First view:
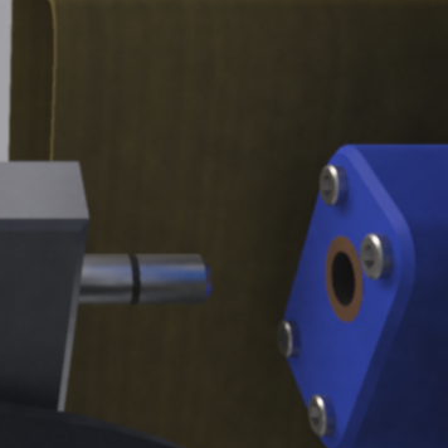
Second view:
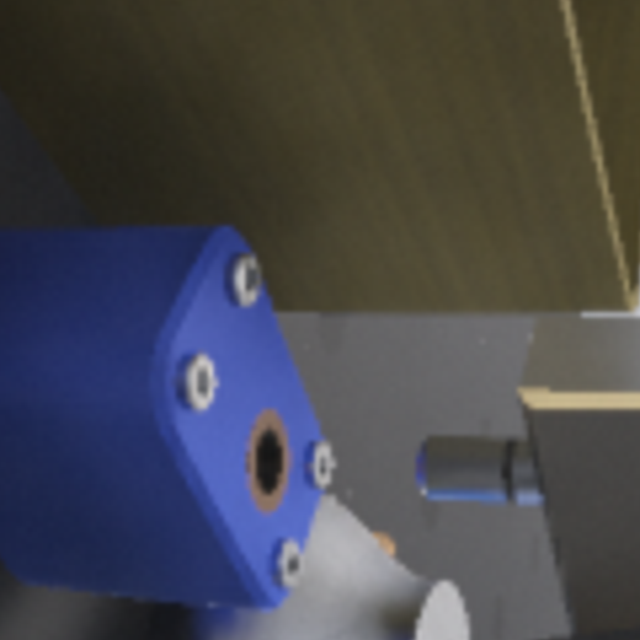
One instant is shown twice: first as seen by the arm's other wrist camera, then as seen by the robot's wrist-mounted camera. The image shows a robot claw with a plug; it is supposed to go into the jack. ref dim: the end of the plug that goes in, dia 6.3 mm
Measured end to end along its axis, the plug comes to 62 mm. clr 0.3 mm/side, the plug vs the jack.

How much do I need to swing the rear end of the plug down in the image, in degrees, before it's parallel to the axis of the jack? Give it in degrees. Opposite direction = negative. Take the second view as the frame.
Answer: 0

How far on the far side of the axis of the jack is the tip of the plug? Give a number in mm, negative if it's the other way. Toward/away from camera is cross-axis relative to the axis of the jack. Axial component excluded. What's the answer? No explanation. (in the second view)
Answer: -0.1

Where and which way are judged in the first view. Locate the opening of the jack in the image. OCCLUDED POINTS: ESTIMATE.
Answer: (343, 278)

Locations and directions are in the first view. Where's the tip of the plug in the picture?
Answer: (206, 279)

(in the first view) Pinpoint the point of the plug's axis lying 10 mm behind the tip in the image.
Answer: (127, 279)

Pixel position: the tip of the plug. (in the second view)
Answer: (423, 467)

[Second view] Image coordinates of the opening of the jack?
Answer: (268, 461)

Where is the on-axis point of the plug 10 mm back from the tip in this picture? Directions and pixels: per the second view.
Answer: (520, 470)

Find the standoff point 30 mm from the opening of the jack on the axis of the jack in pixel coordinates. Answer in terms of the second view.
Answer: (547, 472)

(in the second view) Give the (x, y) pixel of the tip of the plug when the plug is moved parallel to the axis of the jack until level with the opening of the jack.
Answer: (268, 460)

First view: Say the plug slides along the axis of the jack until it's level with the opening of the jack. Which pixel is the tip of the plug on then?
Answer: (343, 279)
